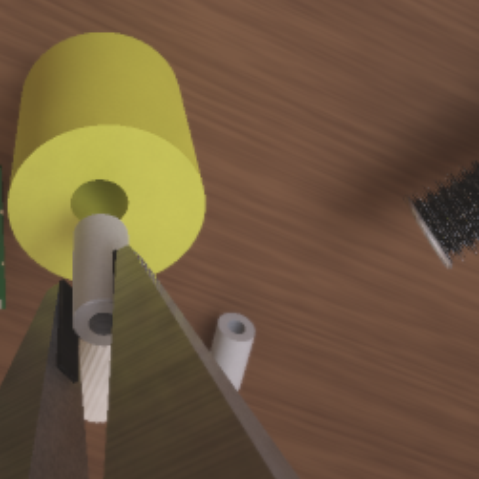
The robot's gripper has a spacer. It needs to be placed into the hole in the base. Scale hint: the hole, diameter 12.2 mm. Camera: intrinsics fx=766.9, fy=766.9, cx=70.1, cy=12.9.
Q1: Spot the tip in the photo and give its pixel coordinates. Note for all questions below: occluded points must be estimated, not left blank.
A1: x=100, y=236
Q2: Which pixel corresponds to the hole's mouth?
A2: x=99, y=203
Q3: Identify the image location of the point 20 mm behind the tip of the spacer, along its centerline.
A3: x=103, y=313
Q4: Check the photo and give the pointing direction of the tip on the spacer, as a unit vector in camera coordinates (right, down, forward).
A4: [0.01, -0.41, 0.91]
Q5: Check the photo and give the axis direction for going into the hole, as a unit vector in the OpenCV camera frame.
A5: [0.01, -0.41, 0.91]
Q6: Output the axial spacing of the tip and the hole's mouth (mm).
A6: 10 mm
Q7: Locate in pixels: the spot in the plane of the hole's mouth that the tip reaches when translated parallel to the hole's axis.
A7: x=99, y=203
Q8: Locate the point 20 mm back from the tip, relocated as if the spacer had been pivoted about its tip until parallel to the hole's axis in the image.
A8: x=103, y=313
